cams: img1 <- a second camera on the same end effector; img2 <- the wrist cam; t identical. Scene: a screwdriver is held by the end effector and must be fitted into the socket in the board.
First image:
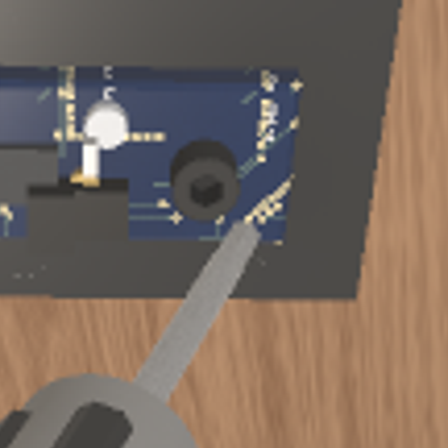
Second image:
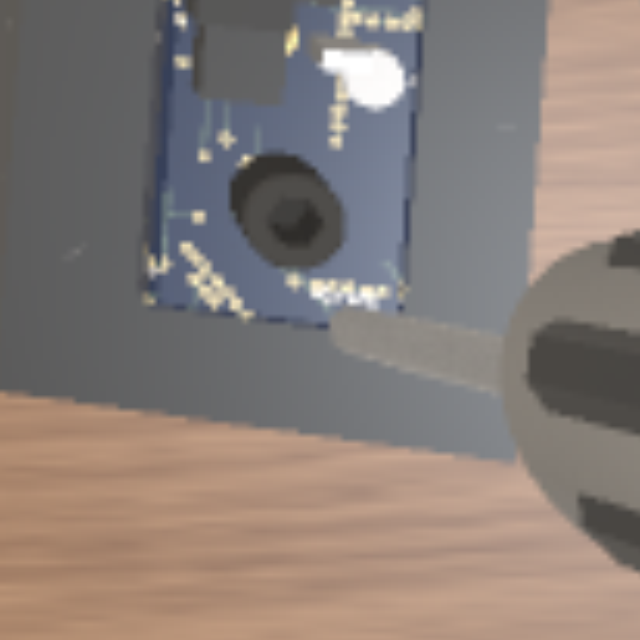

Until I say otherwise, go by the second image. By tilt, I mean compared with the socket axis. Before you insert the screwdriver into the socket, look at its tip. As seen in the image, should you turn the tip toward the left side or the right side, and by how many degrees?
The right side, 5 degrees
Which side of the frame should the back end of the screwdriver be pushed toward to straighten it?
Left
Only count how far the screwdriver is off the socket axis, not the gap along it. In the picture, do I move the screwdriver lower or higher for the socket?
Move it higher in the picture.
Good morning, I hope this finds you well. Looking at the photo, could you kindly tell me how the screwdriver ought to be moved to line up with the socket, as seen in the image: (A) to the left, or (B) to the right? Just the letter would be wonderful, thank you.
A
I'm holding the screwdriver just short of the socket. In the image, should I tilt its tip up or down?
Up
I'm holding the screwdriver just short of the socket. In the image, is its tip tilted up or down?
Down
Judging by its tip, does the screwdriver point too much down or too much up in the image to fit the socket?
down
